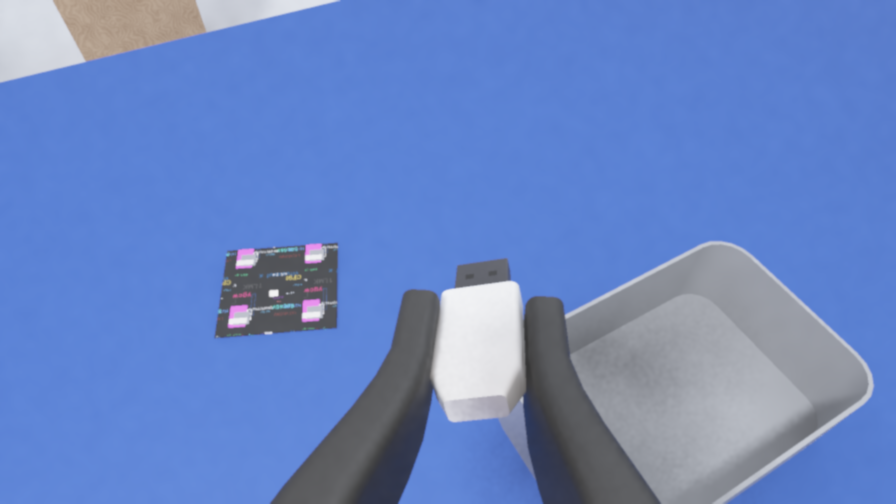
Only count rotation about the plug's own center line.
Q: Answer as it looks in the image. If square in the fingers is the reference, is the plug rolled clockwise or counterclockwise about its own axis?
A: Counterclockwise
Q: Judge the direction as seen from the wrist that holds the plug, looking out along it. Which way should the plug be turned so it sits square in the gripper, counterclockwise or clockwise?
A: Clockwise
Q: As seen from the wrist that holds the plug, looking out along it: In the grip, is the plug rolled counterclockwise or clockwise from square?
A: Counterclockwise
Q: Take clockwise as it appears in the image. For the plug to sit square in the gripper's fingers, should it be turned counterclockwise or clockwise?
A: Clockwise
